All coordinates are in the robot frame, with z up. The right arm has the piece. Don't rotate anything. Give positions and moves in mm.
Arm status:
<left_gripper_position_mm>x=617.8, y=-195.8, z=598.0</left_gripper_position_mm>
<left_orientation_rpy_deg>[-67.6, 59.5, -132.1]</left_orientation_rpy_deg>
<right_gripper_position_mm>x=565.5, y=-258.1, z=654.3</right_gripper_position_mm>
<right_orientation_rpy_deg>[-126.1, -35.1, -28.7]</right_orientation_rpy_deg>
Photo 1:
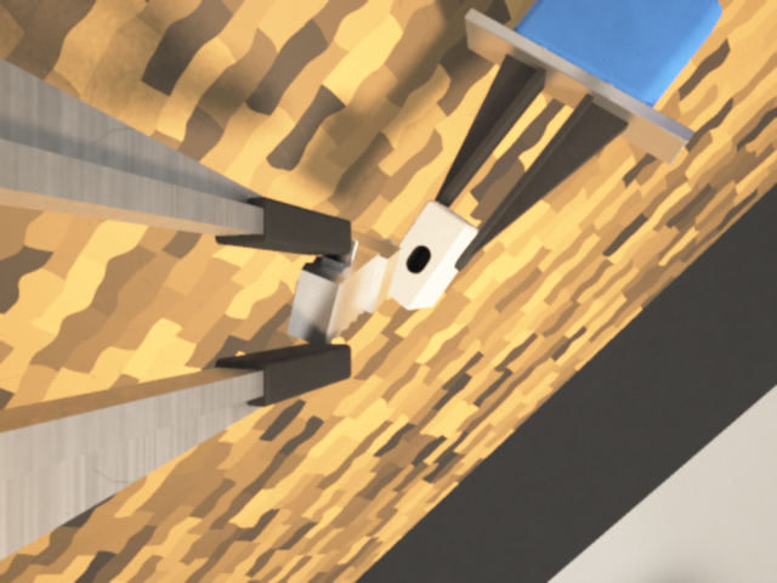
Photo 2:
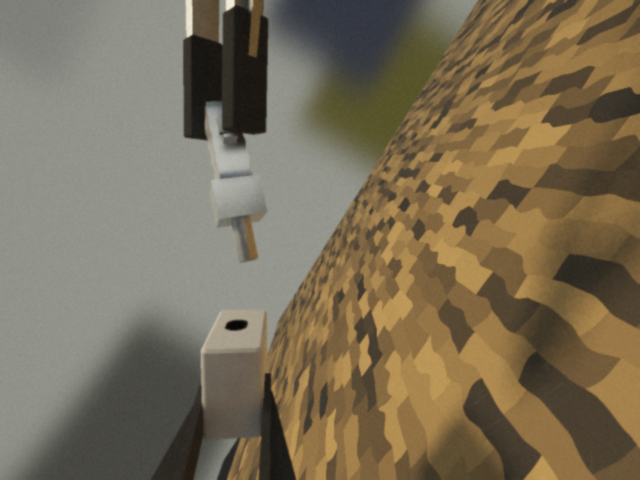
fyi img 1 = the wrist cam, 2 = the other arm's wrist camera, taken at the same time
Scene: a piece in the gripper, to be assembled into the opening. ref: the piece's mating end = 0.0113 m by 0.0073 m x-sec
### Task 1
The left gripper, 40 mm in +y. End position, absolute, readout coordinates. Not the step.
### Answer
x=617.8, y=-155.8, z=598.0
